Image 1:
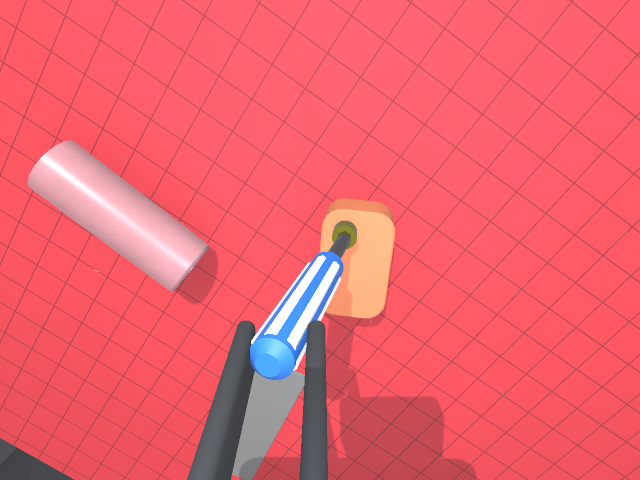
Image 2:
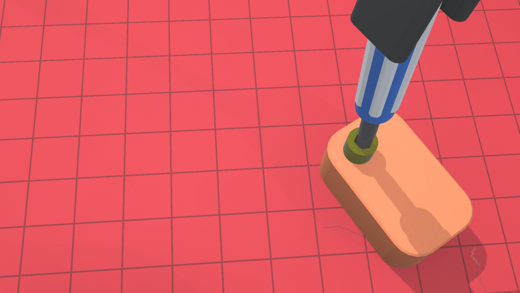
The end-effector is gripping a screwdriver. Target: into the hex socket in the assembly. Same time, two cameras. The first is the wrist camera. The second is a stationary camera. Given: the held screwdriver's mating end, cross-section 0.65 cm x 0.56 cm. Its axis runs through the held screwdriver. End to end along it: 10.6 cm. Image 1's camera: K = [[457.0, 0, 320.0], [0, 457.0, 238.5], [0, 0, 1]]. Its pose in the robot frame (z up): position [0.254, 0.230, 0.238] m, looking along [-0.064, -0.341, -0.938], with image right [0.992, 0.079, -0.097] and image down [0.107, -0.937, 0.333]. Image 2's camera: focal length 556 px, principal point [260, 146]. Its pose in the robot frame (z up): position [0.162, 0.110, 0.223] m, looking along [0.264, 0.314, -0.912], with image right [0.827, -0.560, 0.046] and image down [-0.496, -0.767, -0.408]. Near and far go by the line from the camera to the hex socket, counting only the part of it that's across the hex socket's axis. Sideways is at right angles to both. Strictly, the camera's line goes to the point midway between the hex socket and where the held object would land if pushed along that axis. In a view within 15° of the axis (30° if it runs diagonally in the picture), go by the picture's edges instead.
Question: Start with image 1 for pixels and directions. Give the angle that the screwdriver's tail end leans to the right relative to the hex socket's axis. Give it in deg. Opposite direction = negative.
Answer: -8
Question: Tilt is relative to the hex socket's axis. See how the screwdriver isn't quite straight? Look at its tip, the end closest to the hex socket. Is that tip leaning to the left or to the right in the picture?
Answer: Right
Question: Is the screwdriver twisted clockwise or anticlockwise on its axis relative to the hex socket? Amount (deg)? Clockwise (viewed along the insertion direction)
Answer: anticlockwise, 5°
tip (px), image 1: [344, 239]
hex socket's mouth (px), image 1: [344, 237]
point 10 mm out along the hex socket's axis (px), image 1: [343, 244]
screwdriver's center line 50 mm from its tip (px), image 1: [318, 281]
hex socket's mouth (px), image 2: [362, 141]
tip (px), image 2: [364, 141]
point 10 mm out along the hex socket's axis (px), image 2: [368, 129]
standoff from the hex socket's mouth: 1 mm
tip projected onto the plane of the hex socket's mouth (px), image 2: [363, 142]
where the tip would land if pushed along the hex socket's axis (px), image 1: [344, 239]
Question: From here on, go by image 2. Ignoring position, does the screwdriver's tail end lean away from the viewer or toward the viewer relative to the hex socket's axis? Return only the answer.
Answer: toward
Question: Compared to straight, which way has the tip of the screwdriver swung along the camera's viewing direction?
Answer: Away from the camera
